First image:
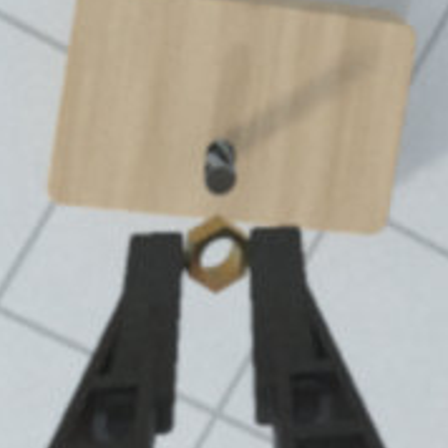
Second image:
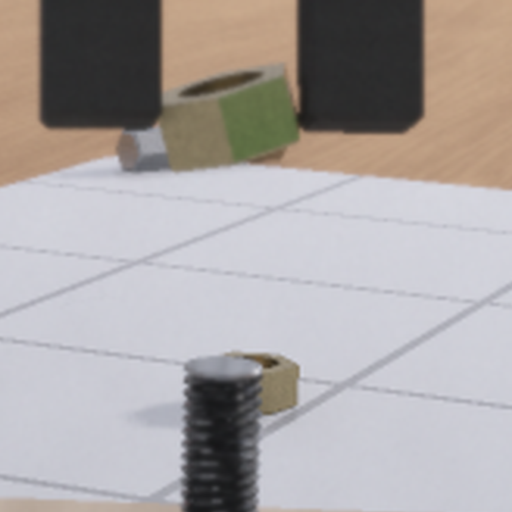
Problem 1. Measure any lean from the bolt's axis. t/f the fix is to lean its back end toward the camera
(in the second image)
false
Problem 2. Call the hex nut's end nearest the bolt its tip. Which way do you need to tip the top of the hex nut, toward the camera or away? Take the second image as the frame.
away
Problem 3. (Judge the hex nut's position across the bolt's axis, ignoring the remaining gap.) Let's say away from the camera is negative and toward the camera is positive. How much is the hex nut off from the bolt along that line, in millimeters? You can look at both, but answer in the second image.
-5.5 mm
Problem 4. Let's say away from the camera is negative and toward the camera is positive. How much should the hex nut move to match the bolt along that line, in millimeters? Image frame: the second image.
+5.5 mm
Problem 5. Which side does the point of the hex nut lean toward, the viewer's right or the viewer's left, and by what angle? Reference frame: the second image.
The viewer's right, 15.9°
